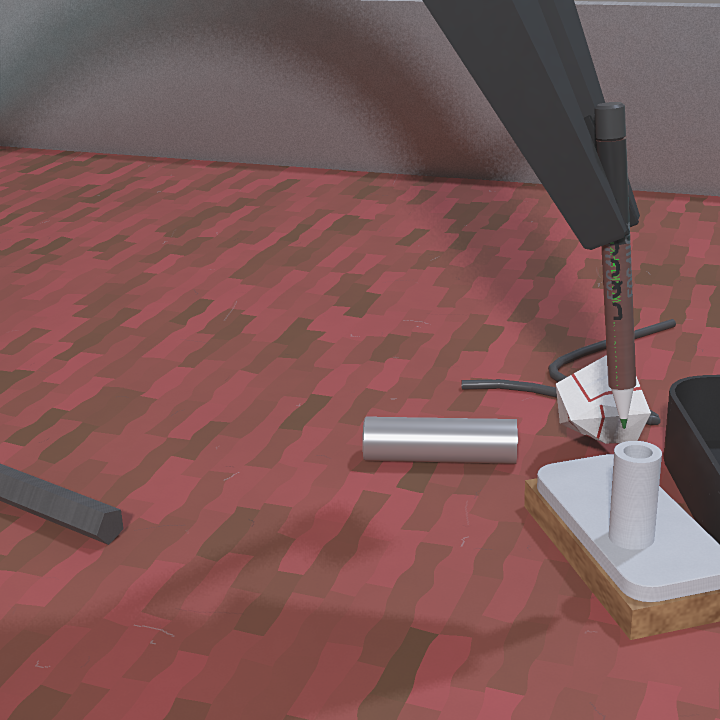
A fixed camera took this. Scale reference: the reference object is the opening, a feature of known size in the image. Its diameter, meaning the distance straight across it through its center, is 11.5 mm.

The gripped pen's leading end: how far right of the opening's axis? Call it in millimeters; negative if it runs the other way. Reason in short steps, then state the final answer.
Lower end at [624, 428], opening at [638, 451]
Gap along the axis ≈ 11.0 mm
Pushed straight in, it lands at [622, 453]
Its miss has a component of 15.4 px left
Scale that way ≈ 2.58 px/mm
Offset = 15.4 / 2.58 = 6.0 mm
Answer: -6.0
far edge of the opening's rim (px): [638, 445]
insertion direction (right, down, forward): [0.03, 0.91, 0.41]
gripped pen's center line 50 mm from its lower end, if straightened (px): [632, 310]
